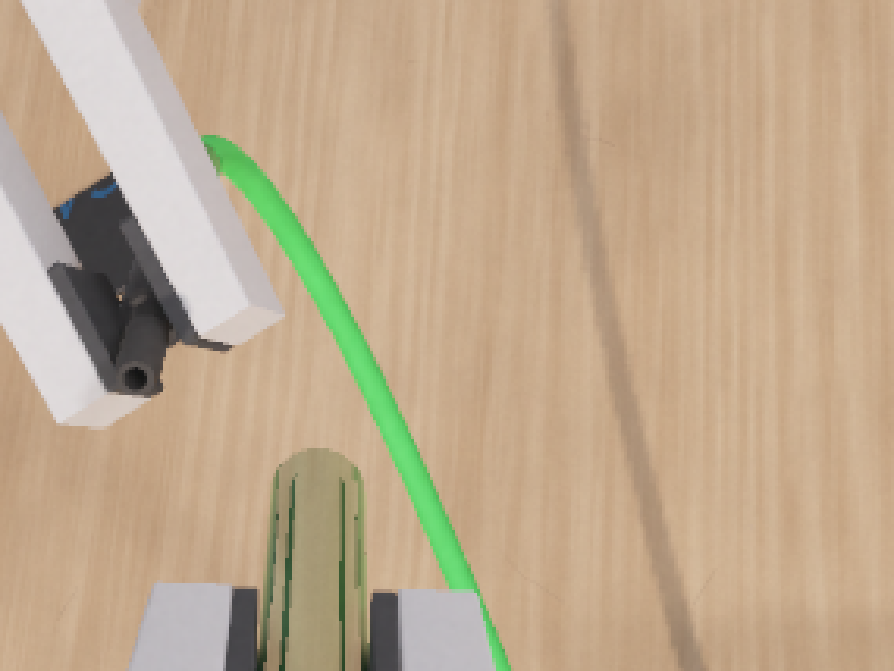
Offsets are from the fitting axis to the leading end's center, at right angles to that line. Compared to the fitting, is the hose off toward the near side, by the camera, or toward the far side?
Toward the far side, 4.4 mm.

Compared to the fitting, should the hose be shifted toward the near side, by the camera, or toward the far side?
Toward the near side, 4.4 mm.

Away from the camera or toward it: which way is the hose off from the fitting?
away

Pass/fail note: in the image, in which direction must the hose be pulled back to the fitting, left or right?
Left

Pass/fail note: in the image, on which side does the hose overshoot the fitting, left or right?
Right

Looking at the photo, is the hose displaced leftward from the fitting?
No
